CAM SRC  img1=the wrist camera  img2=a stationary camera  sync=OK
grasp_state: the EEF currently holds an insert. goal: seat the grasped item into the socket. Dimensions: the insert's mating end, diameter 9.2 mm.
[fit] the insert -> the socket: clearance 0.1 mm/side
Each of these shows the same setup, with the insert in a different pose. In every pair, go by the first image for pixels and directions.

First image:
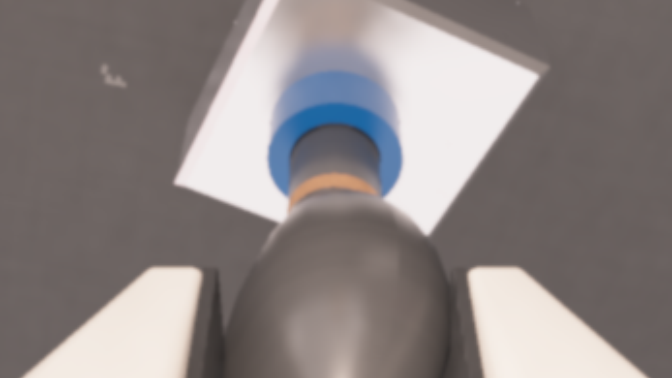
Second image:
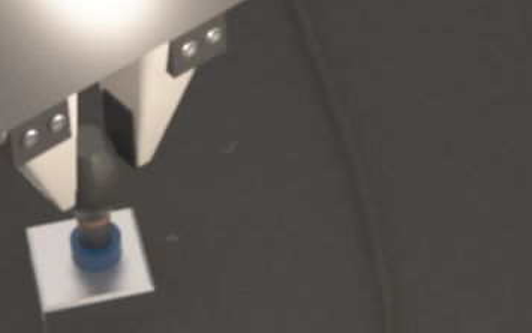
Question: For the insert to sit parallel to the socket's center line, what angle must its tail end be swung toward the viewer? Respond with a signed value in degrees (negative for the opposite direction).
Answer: 0

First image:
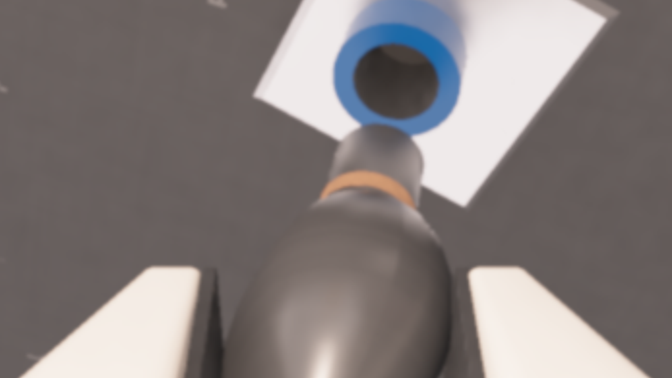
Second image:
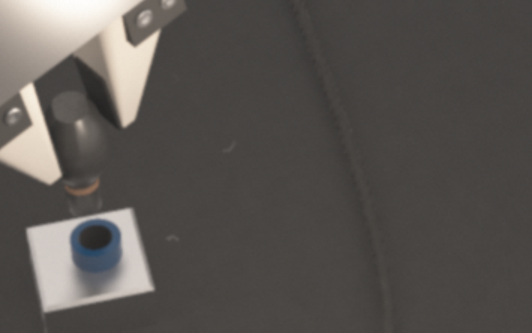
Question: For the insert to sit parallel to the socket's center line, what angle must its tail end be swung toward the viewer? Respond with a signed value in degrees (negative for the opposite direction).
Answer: 2

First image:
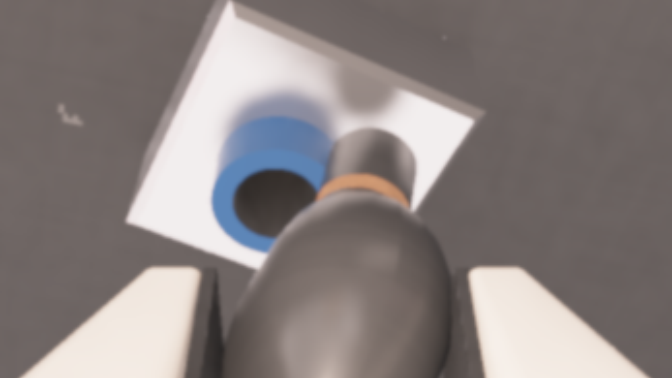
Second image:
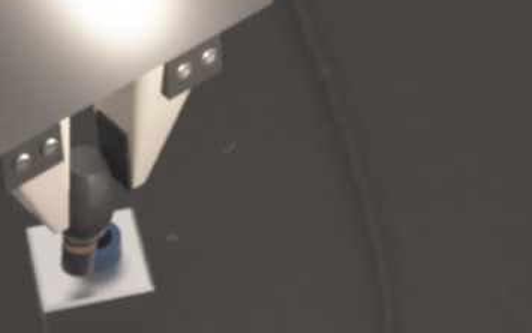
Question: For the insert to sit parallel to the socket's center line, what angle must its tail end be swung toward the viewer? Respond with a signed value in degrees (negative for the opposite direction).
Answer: 0

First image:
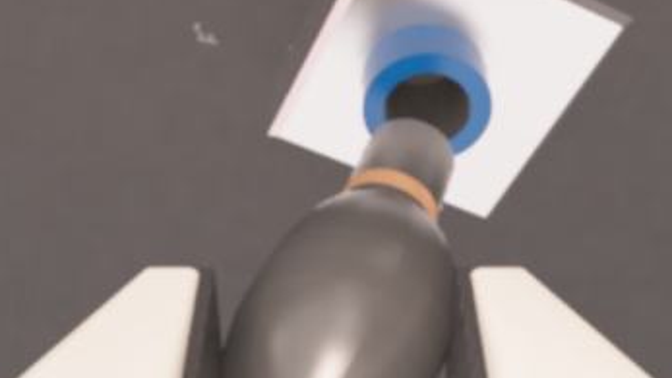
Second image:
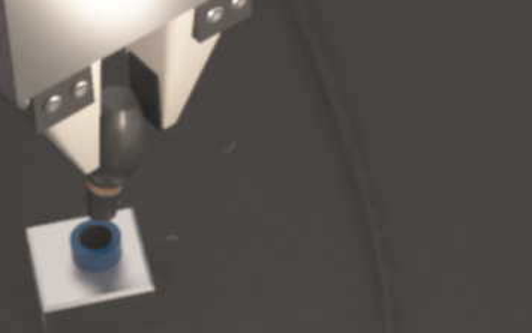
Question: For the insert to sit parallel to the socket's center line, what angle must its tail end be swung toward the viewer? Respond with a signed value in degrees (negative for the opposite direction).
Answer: 1

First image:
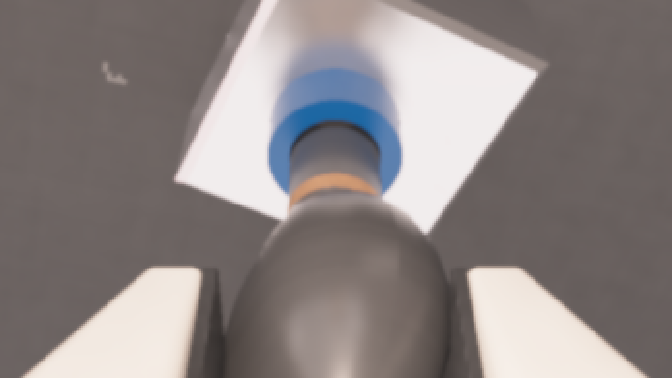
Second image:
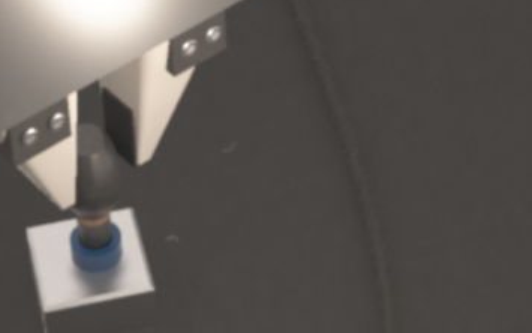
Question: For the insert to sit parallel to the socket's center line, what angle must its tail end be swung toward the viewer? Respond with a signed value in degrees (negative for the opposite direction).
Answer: 0

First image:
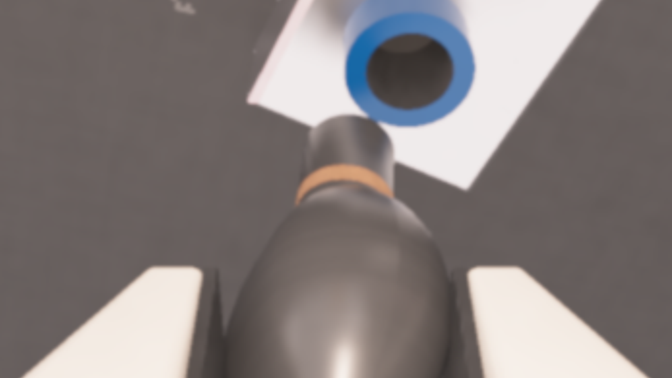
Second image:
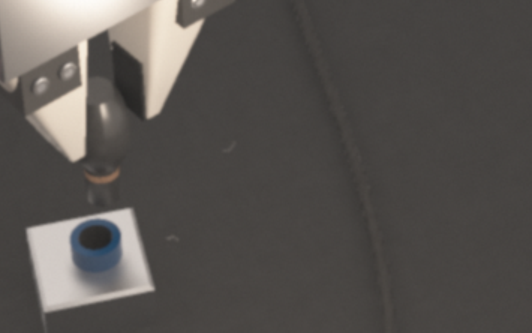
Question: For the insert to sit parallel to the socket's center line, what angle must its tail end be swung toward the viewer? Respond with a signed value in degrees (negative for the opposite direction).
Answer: 4
